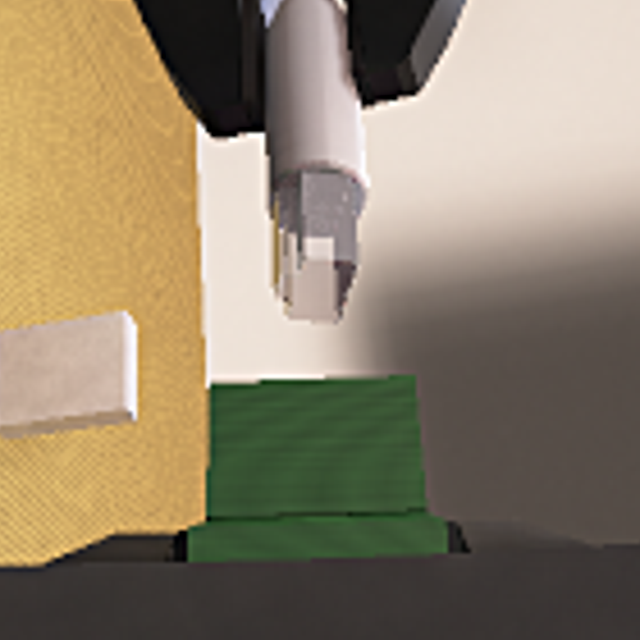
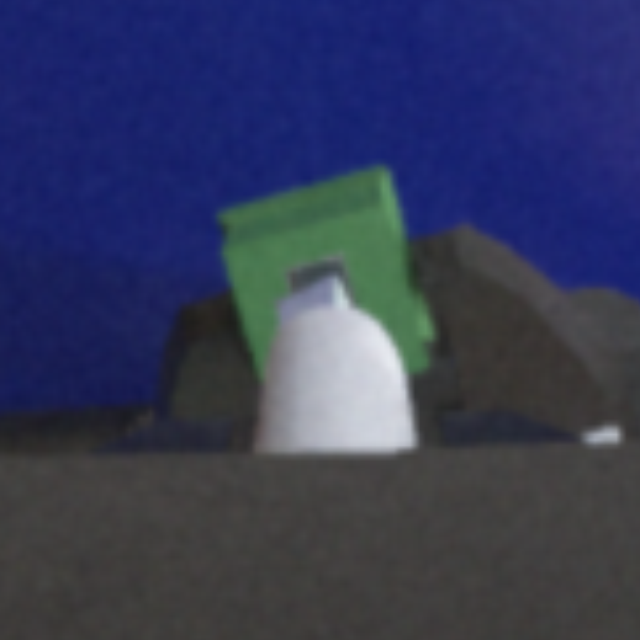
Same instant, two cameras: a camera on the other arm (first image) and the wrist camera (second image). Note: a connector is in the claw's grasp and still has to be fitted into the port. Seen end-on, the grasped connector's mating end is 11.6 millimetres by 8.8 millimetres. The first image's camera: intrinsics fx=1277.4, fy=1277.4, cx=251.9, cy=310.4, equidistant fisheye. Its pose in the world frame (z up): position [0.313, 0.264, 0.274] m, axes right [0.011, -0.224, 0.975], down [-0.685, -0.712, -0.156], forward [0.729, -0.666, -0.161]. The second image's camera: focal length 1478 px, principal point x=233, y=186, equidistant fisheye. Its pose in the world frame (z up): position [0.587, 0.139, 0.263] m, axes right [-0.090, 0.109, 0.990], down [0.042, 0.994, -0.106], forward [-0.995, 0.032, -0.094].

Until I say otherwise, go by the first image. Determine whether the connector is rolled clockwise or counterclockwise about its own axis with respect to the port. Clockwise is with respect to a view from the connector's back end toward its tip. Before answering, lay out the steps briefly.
Across its tip, its midline runs from x=286, y=288 to x=357, y=296
Matched to the port, that would run from x=285, y=293 to x=358, y=291
So it's rolled about 13° counterclockwise
=> Counterclockwise
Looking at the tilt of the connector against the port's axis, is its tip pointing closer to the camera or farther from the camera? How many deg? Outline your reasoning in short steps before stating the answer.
Tip at x=321, y=292
50 mm back along its center line: x=308, y=35
If it were straight, that would be at x=309, y=38
The difference has a component of 3.5 px closer to the camera
At about 5.31 px/mm, that's 3.5 / 5.31 = 0.7 mm
Its back end leans asin(0.7 / 50) = 1° that way, so its tip points farther from the camera
=> Farther, 1 degree
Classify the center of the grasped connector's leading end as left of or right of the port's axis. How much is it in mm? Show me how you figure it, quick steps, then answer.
Tip at x=321, y=292, port at x=314, y=438
Gap along the axis ≈ 23.1 mm
Pushed straight in, it lands at x=328, y=451
Its miss has a component of 13.9 px right
Scale that way ≈ 9.19 px/mm
Offset = 13.9 / 9.19 = 1.5 mm
=> Right, 1.5 mm
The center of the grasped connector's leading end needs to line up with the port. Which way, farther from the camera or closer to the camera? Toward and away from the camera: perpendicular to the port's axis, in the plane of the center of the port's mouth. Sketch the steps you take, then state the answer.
The first image: tip at x=321, y=292, port at x=314, y=438
The second image: tip at x=333, y=333, port at x=326, y=309
Let g be the gap along the axis, d the offset away from the first image's camera, and s the offset to the right in the first image
s ≈ 1.5 mm
In the first image it looks 17.6 mm out along the axis: 0.82 g - 0.57 d = 17.6
In the second image it looks 2.6 mm out along the axis: 0.23 g - 0.94 d - 0.25 s = 2.6
Solving: g = 23.2 mm, d = 2.5 mm
=> Closer
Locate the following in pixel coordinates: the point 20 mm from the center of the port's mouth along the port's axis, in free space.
x=309, y=298
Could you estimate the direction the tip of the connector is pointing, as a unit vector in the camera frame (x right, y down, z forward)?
[0.00, 0.77, -0.64]
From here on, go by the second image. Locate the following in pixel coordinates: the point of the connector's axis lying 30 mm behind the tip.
x=336, y=421
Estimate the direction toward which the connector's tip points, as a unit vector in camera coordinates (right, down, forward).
[0.06, -0.17, 0.98]
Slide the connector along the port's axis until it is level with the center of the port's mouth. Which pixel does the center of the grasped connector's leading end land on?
x=332, y=286
